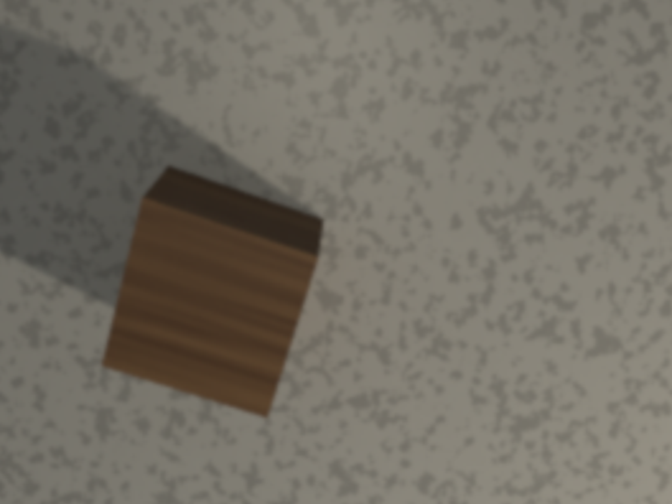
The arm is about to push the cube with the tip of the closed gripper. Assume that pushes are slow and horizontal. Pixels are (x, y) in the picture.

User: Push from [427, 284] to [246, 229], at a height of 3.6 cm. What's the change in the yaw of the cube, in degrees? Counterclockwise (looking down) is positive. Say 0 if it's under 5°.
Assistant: 38
